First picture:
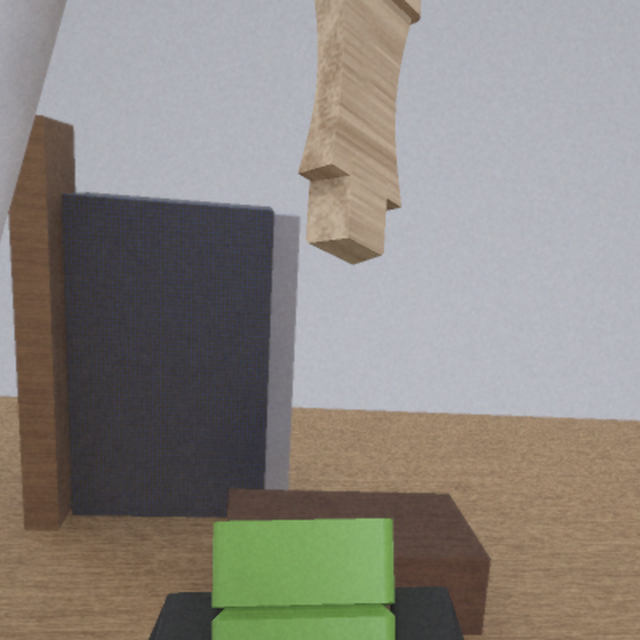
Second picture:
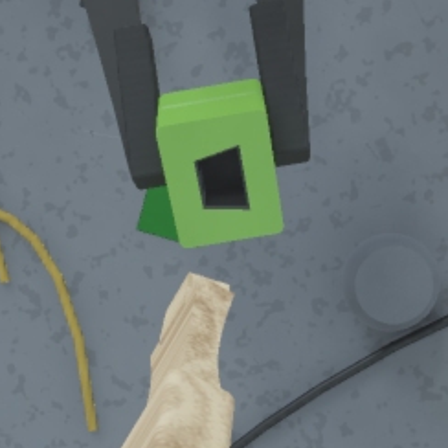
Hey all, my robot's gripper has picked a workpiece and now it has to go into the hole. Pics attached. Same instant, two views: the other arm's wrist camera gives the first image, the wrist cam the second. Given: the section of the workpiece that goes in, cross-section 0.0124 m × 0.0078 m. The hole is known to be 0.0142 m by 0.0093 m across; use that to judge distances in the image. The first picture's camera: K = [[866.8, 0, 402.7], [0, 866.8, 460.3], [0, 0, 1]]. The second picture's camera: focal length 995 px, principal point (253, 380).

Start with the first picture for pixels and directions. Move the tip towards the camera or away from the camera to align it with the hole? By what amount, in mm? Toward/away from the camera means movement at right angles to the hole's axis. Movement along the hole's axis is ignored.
Towards, 2.9 mm
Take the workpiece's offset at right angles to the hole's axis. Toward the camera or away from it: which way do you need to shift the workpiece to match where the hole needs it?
Toward
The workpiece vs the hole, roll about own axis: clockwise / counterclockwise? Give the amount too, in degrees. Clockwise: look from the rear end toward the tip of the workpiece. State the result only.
Clockwise, 38°
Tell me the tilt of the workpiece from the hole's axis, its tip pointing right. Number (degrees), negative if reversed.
-4
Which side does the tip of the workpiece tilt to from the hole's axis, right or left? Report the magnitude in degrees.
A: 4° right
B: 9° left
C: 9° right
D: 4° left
D
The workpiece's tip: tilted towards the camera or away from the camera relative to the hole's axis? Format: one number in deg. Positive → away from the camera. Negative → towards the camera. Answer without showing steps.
4
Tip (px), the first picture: (348, 250)
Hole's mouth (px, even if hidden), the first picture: (308, 531)
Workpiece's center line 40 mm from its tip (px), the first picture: (361, 25)
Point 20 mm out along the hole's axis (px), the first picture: (307, 403)
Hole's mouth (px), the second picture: (221, 181)
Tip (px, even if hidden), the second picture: (196, 300)
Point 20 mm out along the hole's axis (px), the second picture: (224, 219)
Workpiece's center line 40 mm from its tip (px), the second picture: (175, 415)
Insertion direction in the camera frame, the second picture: [-0.05, -0.56, 0.83]
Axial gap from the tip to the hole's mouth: 46.8 mm
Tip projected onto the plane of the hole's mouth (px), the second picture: (195, 199)
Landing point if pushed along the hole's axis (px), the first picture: (352, 532)
